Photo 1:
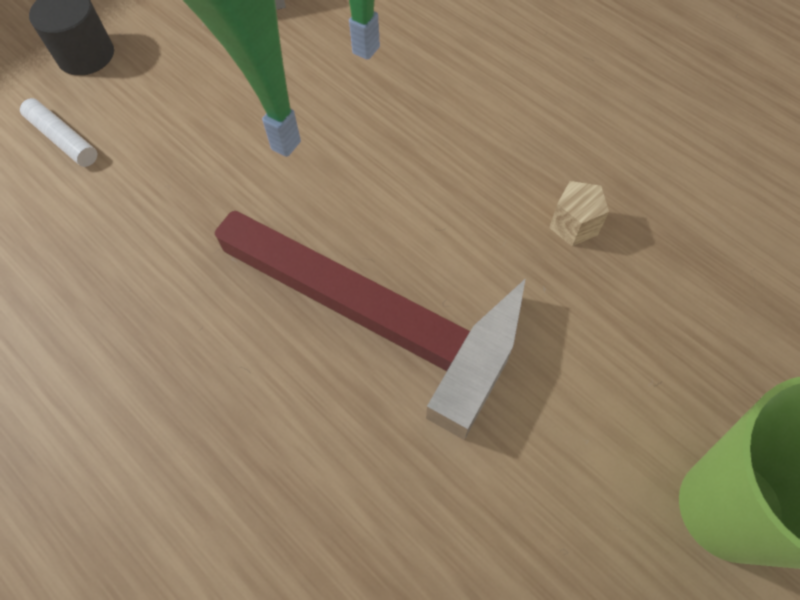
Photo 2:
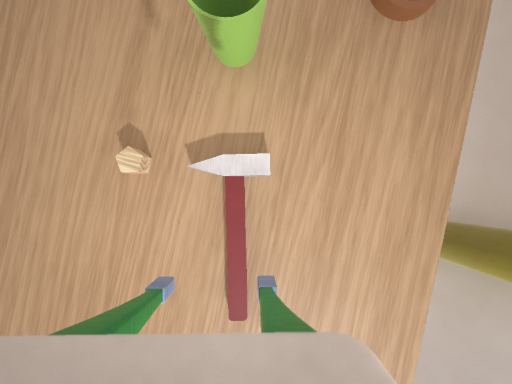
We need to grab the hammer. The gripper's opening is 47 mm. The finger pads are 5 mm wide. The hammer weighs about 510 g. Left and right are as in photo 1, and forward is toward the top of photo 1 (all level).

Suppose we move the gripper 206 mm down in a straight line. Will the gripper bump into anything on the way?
Yes.
